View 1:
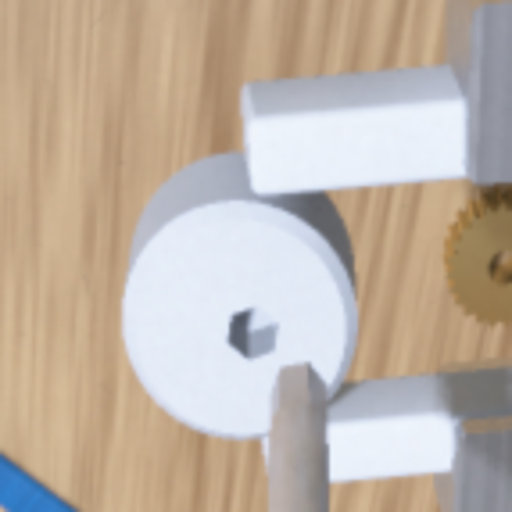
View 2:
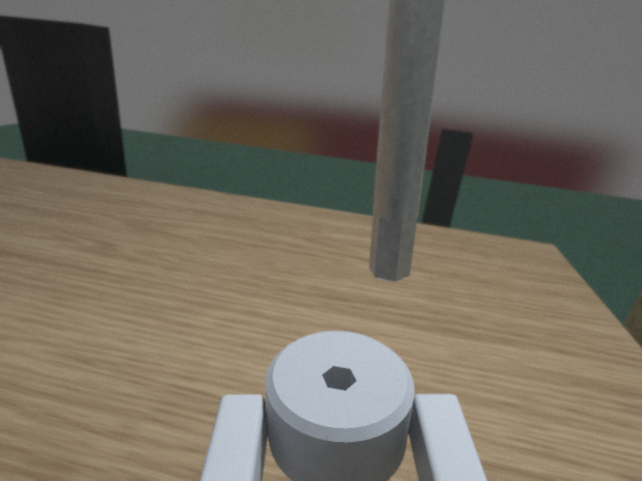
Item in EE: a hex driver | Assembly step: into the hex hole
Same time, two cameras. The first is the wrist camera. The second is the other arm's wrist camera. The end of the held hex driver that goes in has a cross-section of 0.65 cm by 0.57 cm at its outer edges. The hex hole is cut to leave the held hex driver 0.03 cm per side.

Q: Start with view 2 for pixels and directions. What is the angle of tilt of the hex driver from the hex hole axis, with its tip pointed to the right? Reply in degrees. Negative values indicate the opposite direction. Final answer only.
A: 0
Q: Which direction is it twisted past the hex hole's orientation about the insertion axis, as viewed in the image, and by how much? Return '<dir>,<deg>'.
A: clockwise,10
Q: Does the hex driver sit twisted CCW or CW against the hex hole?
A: It sits twisted 10° CW.
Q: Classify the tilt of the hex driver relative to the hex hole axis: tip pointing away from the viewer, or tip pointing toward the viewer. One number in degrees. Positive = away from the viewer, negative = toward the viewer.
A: 0
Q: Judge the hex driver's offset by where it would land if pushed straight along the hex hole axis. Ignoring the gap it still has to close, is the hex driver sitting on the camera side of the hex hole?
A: Yes
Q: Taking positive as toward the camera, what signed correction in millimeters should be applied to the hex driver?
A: -5 mm
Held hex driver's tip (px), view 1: (298, 386)
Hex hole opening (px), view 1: (253, 333)
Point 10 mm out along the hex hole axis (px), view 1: (251, 371)
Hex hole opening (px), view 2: (339, 377)
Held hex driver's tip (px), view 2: (388, 273)
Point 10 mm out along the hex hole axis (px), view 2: (341, 337)
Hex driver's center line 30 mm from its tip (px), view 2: (410, 63)
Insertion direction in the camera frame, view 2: [-0.02, 0.91, 0.40]
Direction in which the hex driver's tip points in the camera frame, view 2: [-0.02, 0.91, 0.40]
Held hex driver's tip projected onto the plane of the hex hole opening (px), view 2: (375, 402)
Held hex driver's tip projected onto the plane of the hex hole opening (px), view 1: (298, 278)
